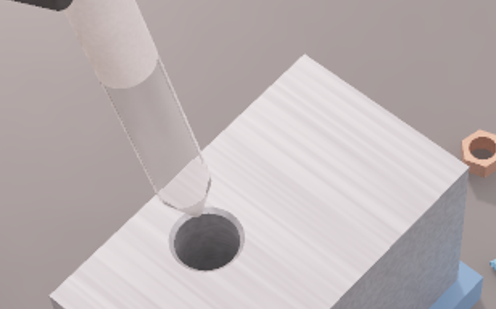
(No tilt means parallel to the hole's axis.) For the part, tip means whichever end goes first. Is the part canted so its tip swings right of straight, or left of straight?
Right
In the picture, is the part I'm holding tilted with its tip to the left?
No
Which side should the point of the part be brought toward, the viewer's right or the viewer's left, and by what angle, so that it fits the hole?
The viewer's left, 9°
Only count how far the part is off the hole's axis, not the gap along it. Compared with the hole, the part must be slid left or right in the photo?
Right
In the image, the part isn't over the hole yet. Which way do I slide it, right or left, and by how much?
Right, 1.1 mm
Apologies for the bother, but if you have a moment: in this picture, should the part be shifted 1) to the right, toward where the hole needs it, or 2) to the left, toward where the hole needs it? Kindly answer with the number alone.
1
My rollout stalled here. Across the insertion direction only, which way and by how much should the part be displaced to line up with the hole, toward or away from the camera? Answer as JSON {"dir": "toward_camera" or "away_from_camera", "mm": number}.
{"dir": "away_from_camera", "mm": 1.5}
